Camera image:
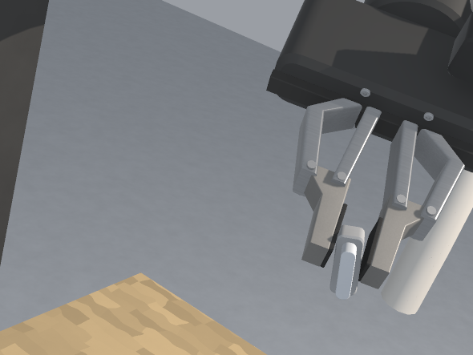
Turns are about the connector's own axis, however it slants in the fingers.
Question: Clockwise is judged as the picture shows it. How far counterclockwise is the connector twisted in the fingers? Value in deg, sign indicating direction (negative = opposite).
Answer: 13
